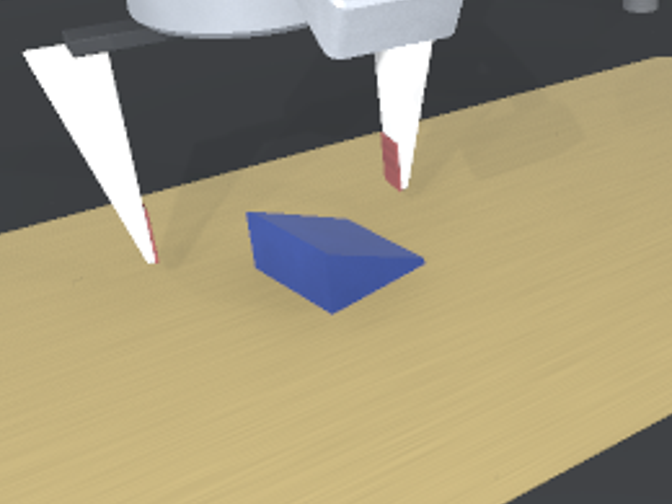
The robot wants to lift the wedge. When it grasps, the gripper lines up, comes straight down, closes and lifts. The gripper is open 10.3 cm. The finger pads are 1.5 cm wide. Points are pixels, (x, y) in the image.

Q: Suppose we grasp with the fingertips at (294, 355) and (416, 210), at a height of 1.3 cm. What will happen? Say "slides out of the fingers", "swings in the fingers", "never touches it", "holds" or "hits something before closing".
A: slides out of the fingers
